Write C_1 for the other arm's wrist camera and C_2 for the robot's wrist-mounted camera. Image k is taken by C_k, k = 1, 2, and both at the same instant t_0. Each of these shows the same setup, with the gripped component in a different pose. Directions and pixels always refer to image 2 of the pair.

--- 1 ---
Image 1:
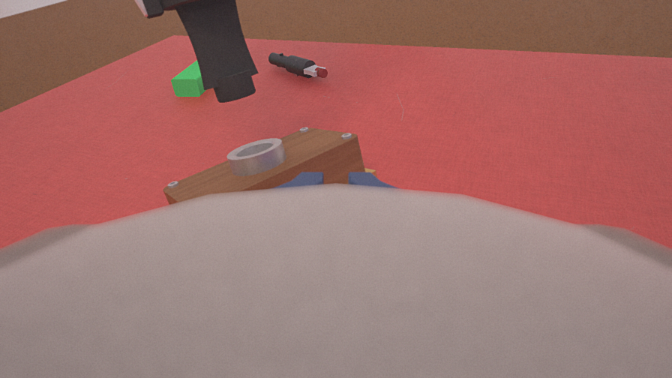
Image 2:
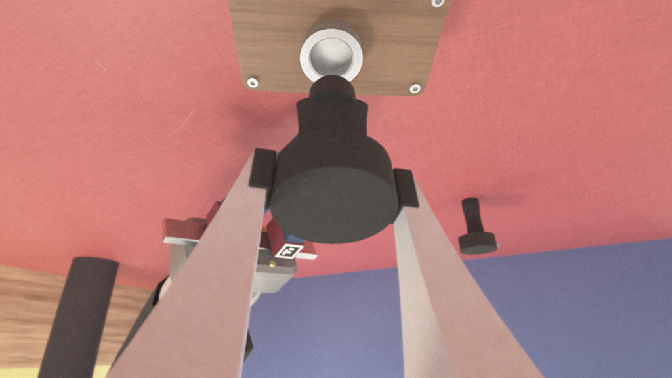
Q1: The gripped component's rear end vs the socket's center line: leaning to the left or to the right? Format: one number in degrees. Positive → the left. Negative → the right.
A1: 0.0

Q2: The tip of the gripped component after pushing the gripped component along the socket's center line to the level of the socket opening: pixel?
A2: [331, 59]

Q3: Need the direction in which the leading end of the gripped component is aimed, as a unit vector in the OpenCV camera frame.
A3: [-0.02, -0.76, 0.65]

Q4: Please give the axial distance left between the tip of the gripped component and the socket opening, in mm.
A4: 25

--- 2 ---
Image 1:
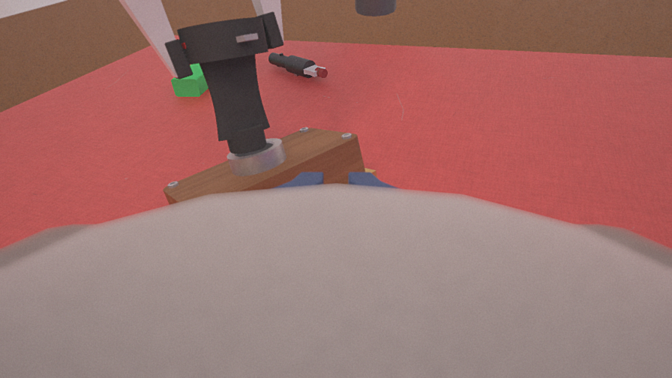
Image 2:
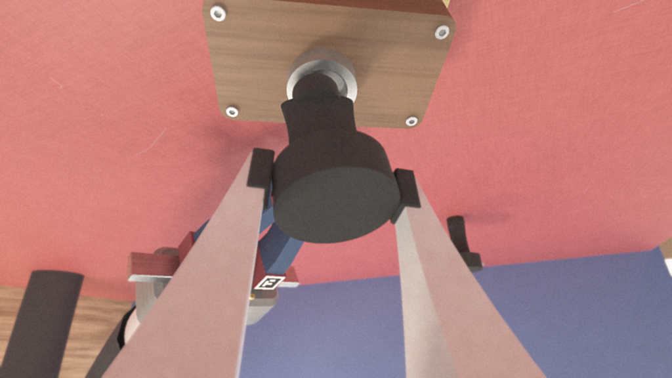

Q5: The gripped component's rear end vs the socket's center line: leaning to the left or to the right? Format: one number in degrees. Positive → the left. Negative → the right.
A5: -5.8

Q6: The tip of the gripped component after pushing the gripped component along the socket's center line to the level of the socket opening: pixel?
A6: [315, 91]

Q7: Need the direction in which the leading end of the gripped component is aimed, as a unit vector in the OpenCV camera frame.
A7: [-0.15, -0.77, 0.62]

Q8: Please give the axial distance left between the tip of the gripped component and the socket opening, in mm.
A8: 1
